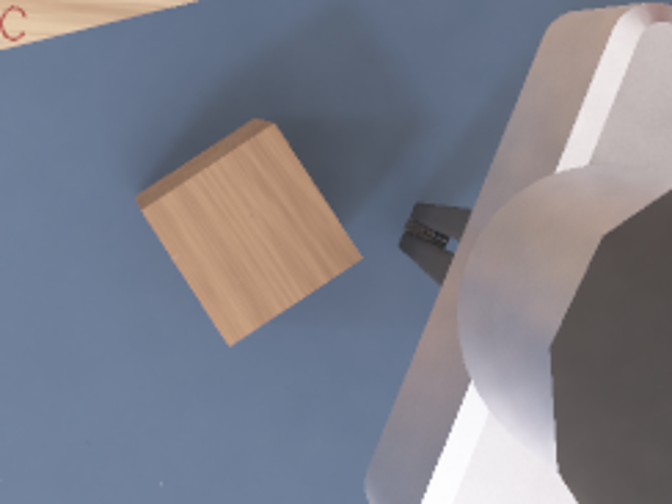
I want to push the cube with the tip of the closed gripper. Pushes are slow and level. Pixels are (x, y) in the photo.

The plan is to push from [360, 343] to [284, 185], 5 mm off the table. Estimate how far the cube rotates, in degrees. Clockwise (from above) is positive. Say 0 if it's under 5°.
-43
